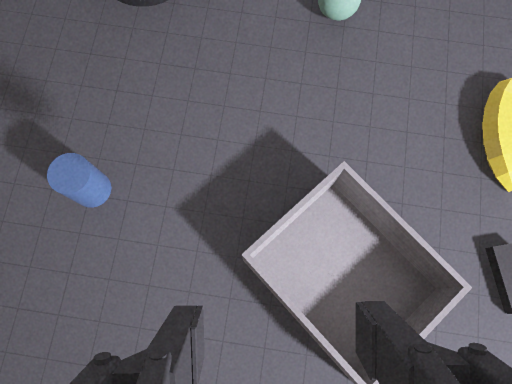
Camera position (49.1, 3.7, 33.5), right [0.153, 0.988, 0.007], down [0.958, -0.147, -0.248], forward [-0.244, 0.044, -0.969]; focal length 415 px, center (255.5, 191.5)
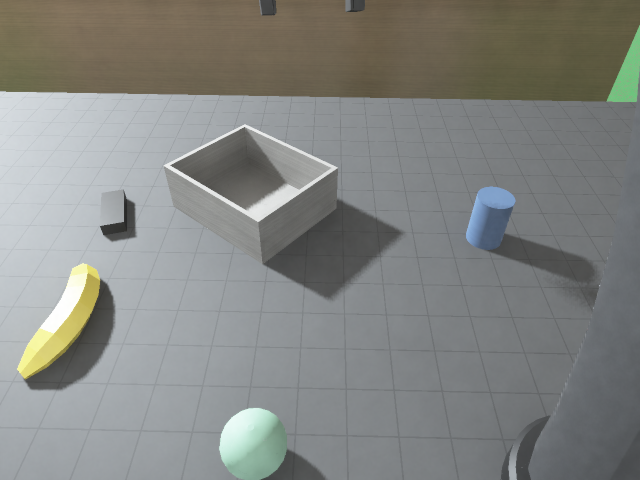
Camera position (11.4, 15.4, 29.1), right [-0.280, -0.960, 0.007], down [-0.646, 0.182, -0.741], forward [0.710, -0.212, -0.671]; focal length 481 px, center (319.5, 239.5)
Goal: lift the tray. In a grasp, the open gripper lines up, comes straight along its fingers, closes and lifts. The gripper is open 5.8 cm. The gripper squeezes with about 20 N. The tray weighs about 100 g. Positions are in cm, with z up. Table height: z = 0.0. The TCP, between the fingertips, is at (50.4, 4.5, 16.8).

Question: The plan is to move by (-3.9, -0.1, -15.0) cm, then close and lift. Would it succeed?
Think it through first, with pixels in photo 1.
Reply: Open fingertips: (218, 261) and (295, 259)
Their height above the table: 1.8 cm
Way in: clear.
The fingers overlap it by 3.4 cm from their tips.
Width at the pads: 2.2 cm
Once gripped, the pads press on it about 20° from head-on.
Weight: about 100 g
Center of mass: (346, 273)
The pads can hold that.
Answer: Yes

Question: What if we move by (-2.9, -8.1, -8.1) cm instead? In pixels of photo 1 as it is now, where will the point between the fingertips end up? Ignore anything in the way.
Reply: (126, 288)

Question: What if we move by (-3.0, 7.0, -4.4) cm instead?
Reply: (398, 239)

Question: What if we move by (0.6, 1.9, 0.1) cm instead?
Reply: (331, 338)

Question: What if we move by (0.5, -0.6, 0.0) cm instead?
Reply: (265, 345)

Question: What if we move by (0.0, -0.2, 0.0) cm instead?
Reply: (273, 329)

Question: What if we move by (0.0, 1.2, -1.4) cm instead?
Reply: (305, 321)

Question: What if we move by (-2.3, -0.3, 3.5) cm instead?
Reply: (264, 262)
